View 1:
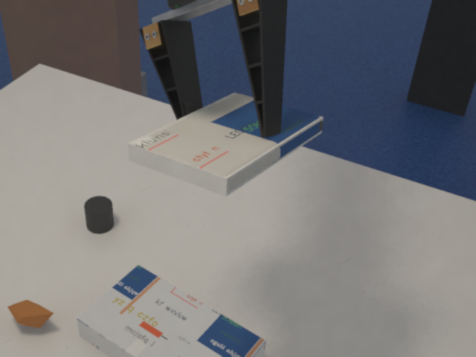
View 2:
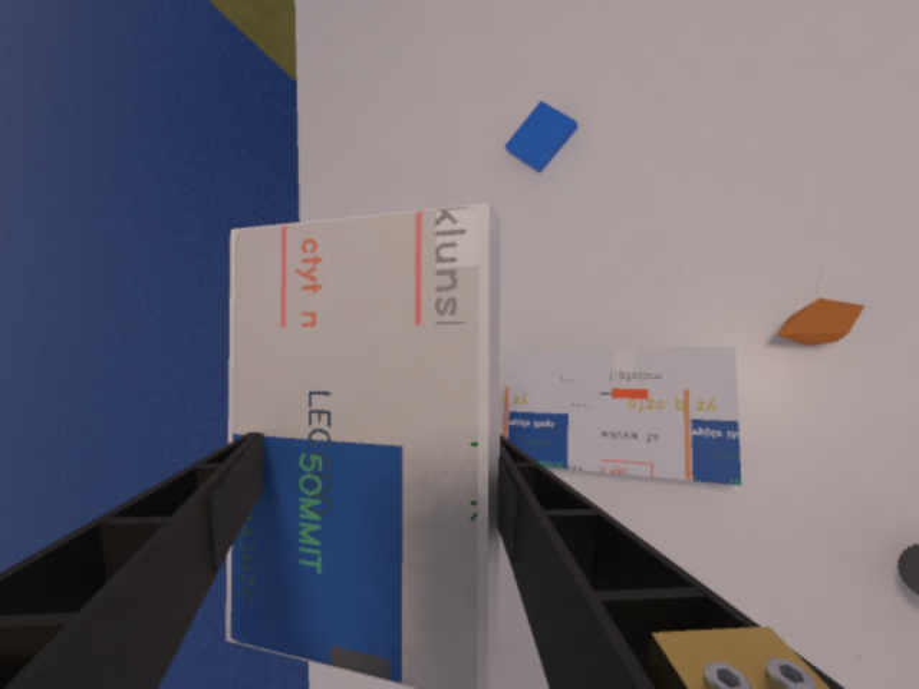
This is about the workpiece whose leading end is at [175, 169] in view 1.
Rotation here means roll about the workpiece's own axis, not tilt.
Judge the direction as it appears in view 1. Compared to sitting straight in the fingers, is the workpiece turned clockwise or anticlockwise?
clockwise
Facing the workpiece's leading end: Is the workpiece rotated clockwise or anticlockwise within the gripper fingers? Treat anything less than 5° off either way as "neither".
clockwise
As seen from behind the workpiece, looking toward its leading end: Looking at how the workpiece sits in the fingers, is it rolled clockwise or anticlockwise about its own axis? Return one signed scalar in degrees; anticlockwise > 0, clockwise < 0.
+25
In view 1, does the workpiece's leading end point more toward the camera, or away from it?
toward
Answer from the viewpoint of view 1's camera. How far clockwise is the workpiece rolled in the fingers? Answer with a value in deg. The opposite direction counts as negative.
+25
